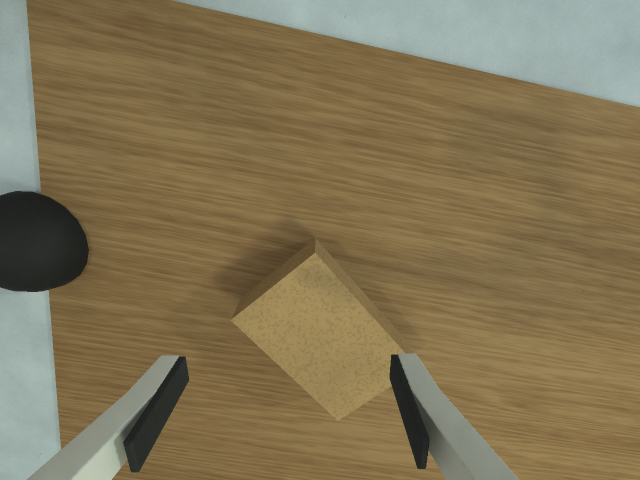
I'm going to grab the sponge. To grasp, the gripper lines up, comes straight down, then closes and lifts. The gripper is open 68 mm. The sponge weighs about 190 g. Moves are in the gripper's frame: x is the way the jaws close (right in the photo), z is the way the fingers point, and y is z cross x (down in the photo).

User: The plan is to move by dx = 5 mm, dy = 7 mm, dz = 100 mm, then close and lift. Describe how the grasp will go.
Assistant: It slips out as the fingers close.

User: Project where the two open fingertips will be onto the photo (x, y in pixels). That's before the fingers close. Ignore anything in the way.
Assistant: [258, 270] and [361, 269]

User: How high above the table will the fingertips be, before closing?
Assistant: 15 mm

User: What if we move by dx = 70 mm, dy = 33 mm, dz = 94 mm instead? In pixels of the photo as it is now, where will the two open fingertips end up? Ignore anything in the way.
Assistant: [356, 309] and [458, 308]

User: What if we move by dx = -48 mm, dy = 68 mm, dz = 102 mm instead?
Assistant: [192, 347] and [286, 346]

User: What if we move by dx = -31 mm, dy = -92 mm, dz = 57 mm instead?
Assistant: [139, 95] and [299, 94]

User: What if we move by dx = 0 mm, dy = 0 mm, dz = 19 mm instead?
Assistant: [208, 333] and [378, 331]
